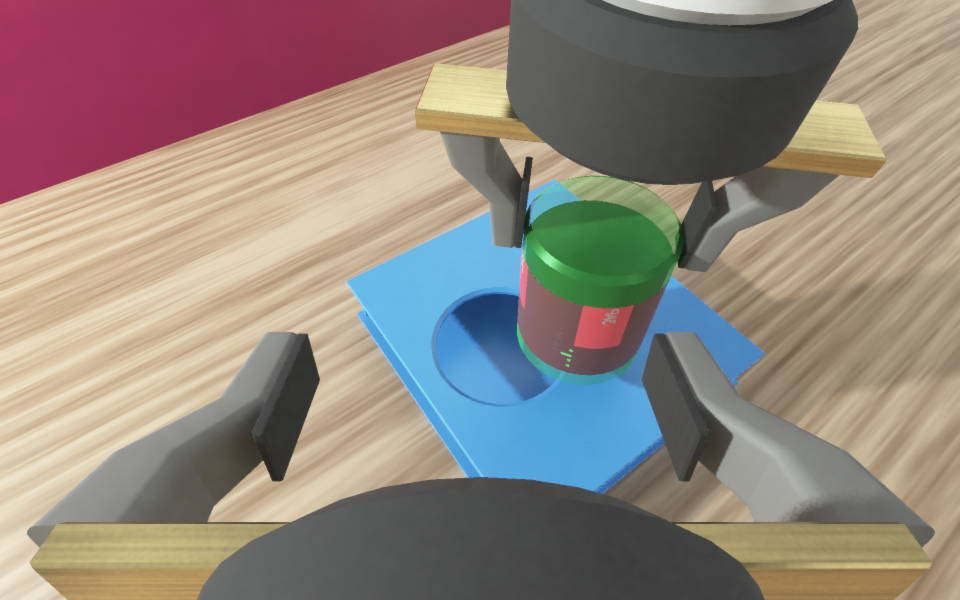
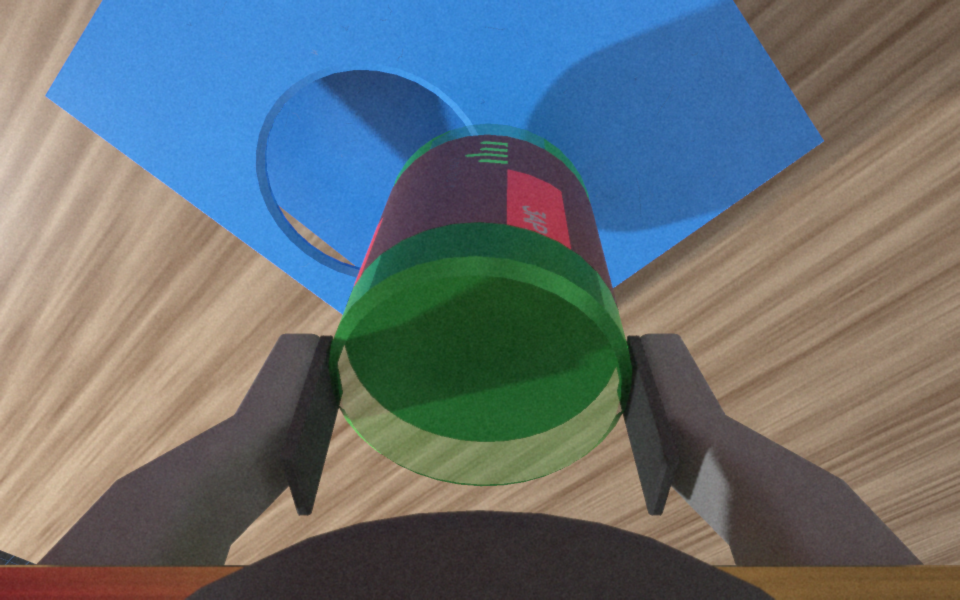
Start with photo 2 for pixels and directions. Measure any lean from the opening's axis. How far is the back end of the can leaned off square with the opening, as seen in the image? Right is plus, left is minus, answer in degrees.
-1.9°

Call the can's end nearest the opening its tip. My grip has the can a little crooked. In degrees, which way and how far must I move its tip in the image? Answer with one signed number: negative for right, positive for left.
1.9°

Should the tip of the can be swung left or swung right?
It should be swung left.

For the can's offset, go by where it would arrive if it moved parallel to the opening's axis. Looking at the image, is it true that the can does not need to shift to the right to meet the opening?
Yes
